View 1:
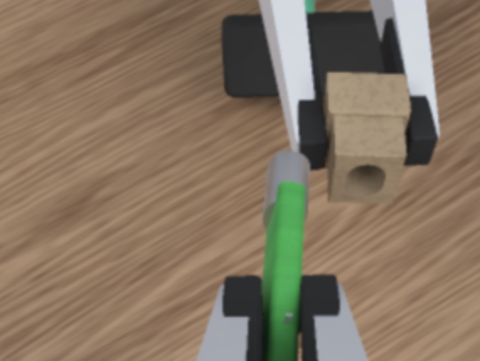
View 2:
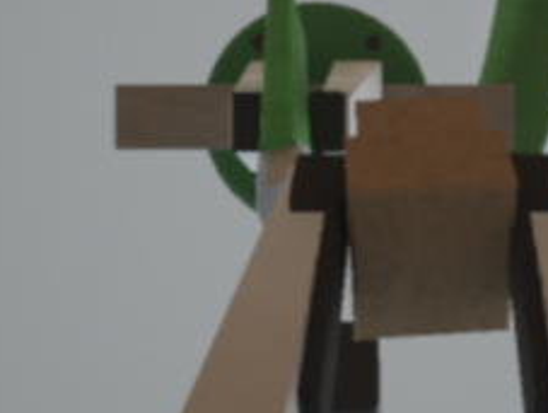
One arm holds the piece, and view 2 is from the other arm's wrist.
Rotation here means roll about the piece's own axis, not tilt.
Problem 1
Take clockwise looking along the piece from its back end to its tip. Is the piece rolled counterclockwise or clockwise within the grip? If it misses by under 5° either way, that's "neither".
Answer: clockwise
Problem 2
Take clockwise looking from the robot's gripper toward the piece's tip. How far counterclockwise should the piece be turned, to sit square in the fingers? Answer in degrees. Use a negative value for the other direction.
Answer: 12
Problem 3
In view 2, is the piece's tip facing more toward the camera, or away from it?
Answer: toward
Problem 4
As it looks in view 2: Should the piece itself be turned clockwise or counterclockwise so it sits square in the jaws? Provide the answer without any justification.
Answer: clockwise
